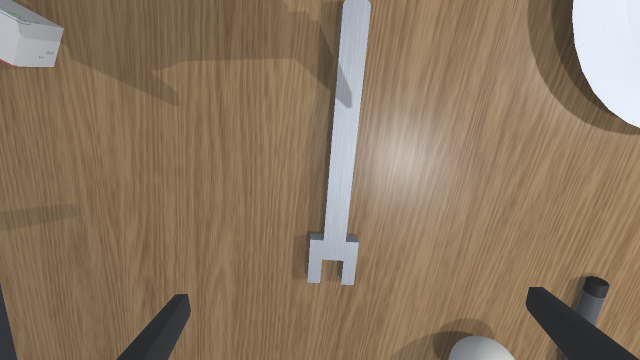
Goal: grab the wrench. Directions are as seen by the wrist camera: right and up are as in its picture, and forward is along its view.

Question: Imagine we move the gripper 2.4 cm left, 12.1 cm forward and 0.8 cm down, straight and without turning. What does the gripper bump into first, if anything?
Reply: Nothing
